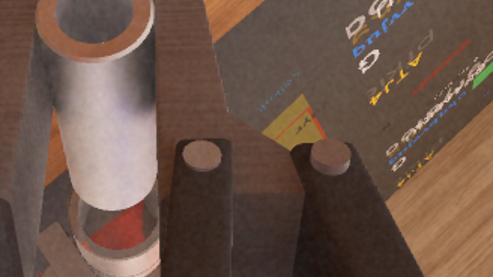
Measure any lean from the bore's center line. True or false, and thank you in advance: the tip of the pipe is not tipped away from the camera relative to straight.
True

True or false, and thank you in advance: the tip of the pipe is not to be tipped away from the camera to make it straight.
False

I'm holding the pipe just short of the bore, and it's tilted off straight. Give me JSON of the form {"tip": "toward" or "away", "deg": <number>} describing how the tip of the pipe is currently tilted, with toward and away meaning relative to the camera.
{"tip": "toward", "deg": 8}

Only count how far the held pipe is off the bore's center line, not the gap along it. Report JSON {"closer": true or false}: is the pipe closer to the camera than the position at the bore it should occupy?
{"closer": false}
